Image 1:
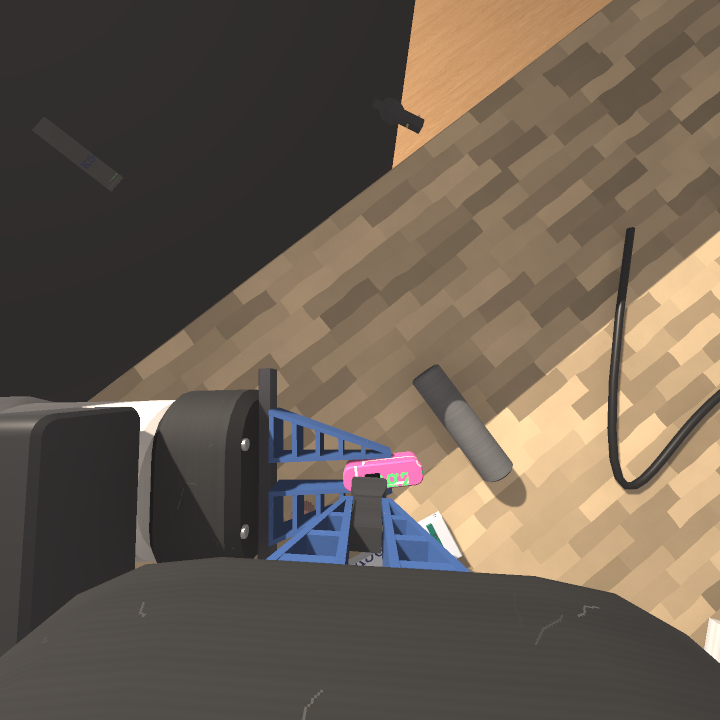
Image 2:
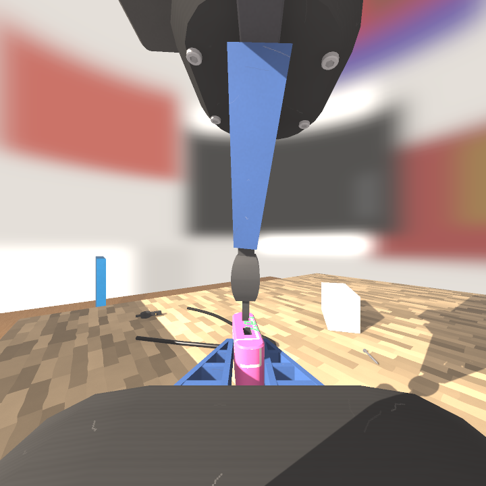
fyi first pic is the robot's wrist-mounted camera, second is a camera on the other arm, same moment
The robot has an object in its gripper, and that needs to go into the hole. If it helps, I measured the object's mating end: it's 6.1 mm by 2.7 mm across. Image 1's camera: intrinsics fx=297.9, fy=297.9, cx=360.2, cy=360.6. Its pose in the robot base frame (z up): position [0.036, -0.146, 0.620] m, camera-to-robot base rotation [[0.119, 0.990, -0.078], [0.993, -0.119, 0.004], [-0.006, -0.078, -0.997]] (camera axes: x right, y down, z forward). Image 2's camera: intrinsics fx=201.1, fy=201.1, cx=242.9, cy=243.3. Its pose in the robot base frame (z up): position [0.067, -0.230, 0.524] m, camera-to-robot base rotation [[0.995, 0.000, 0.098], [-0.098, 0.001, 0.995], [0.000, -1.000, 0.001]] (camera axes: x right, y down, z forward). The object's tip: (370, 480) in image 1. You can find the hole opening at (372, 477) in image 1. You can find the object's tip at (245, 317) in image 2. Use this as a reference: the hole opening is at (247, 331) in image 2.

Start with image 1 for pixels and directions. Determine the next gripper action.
Turn the object 9° counterclockwise, as seen from its back end. Shift the object 1.0 mm right and 0.6 mm to the far side. Then guide it straight in.
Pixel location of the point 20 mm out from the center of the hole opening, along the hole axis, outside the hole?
(372, 494)
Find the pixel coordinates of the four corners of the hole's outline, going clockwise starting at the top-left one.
(364, 474), (379, 472), (380, 480), (365, 482)
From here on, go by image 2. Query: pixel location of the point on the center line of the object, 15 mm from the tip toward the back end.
(246, 282)
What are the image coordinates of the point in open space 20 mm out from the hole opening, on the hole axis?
(247, 283)
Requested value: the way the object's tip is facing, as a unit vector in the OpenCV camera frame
[-0.01, 1.00, 0.05]
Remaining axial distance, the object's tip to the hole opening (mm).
6.0 mm
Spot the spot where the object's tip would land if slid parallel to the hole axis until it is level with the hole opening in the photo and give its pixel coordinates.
(245, 332)
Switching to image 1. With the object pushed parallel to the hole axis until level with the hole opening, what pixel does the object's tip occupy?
(370, 475)
